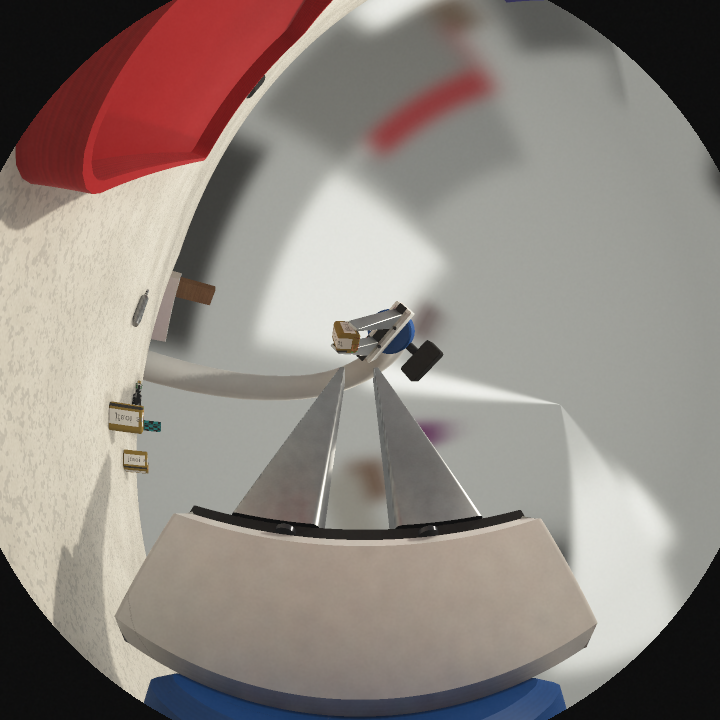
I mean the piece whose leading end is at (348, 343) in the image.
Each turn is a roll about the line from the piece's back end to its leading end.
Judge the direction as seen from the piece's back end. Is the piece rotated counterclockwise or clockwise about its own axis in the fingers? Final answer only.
Clockwise

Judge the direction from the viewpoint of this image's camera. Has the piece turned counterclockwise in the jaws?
Yes
